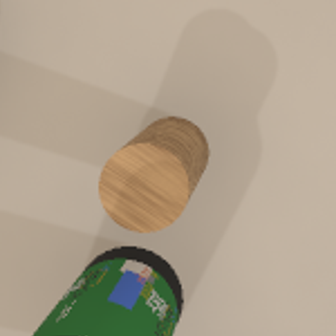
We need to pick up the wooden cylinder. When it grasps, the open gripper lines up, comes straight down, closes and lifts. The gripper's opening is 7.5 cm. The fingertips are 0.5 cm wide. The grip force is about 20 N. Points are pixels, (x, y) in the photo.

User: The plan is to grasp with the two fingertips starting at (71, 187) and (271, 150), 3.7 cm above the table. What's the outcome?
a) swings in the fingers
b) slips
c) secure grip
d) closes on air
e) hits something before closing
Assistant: c
